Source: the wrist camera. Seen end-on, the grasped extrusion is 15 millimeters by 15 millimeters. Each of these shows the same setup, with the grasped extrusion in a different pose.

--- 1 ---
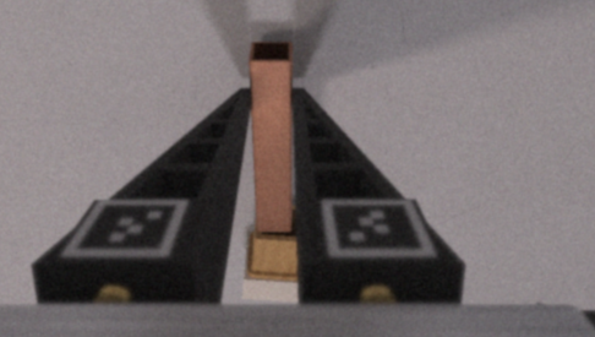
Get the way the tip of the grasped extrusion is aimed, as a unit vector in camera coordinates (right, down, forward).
[0.00, 0.86, 0.51]

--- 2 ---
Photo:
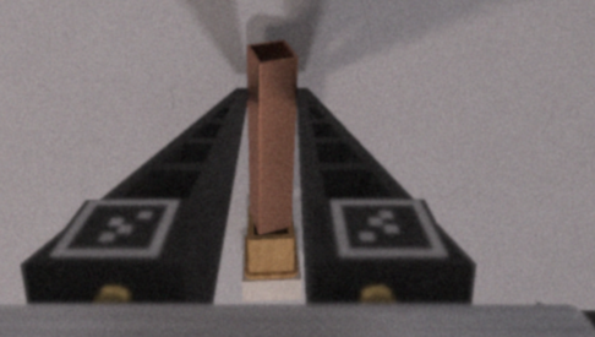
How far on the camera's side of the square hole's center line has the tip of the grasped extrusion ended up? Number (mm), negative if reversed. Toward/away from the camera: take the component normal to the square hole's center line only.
1.7
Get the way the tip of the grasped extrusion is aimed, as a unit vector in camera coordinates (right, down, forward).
[-0.02, 0.86, 0.51]

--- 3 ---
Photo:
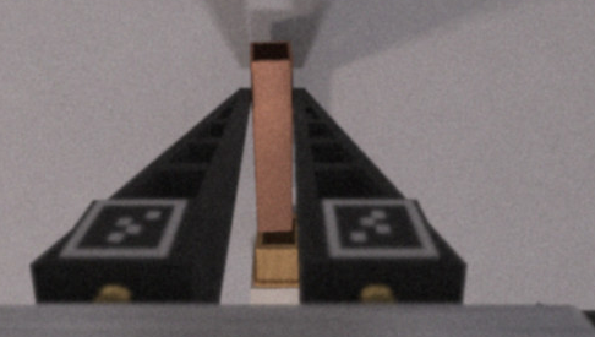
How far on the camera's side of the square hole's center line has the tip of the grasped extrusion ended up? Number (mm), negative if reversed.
4.2
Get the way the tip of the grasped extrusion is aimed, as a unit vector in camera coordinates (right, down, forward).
[0.00, 0.86, 0.51]

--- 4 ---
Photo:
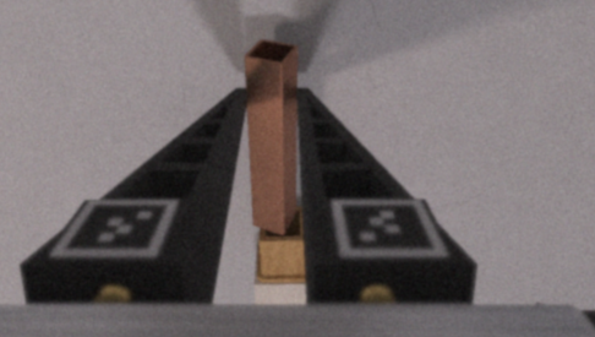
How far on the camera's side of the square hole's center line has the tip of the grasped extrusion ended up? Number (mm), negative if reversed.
-0.2
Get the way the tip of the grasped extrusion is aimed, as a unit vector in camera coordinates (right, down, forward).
[0.00, 0.86, 0.51]

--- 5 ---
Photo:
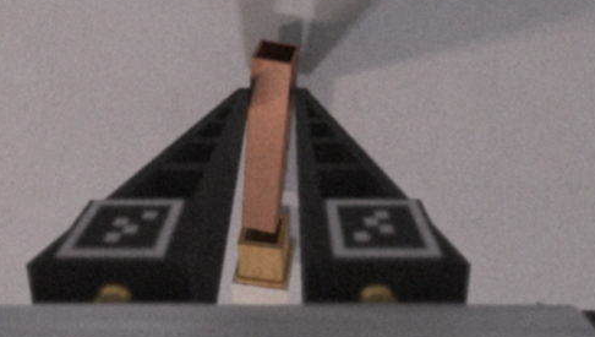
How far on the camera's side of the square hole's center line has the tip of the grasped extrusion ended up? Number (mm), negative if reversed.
2.9
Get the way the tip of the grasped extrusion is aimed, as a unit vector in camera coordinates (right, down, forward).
[-0.09, 0.85, 0.52]

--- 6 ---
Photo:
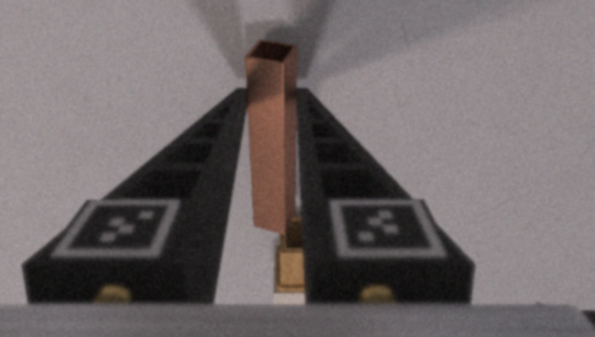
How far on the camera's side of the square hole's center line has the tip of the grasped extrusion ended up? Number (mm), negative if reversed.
-0.7
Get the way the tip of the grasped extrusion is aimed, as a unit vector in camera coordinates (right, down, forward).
[0.00, 0.86, 0.51]

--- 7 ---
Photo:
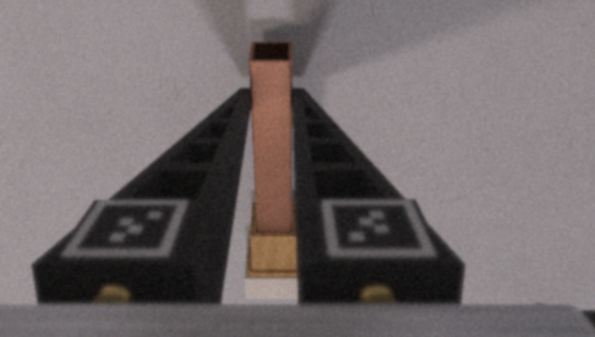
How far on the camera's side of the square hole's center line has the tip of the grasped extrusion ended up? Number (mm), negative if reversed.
0.0
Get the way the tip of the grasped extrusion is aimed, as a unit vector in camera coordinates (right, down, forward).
[0.00, 0.86, 0.51]
